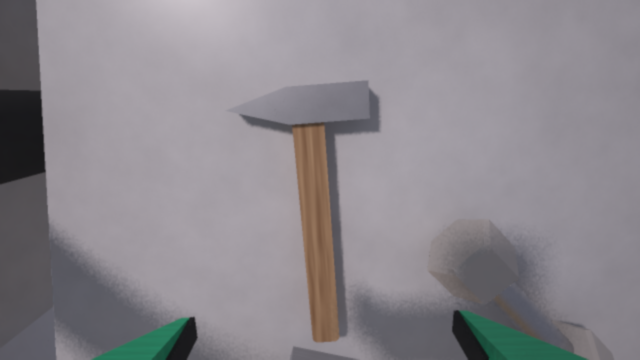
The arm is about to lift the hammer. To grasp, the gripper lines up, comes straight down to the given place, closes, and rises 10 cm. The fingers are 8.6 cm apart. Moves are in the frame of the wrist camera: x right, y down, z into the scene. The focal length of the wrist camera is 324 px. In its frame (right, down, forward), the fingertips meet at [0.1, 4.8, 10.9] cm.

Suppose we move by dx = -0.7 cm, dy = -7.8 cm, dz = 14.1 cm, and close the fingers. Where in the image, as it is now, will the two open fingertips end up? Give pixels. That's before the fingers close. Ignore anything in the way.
[256, 143] and [368, 140]

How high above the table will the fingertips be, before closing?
0.7 cm

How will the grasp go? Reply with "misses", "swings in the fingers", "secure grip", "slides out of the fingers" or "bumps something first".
secure grip
